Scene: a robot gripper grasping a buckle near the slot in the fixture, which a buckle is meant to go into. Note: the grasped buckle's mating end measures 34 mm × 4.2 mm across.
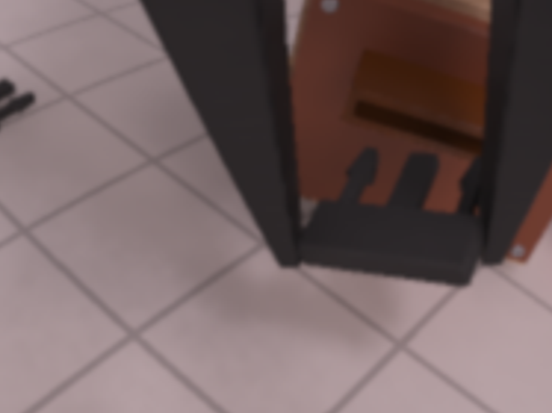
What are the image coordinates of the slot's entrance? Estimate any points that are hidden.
(423, 128)
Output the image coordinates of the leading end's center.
(425, 157)
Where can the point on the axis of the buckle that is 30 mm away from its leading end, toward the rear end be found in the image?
(385, 250)
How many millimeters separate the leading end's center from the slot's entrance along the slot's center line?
10.0 mm
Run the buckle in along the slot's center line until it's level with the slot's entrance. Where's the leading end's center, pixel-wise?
(428, 135)
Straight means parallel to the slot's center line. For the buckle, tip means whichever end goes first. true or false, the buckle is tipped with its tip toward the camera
true
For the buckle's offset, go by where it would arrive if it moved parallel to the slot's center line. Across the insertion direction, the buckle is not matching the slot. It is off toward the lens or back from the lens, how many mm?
Back from the lens, 1.9 mm.
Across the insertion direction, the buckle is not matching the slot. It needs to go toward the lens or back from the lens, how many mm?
Toward the lens, 1.9 mm.
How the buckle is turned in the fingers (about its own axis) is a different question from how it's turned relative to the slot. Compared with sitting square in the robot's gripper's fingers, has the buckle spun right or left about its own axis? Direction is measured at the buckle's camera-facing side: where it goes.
Left
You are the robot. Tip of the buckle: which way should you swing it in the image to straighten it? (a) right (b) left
b
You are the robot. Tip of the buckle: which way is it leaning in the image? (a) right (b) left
a
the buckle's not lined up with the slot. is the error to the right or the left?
to the right
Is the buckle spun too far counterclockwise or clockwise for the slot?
Counterclockwise
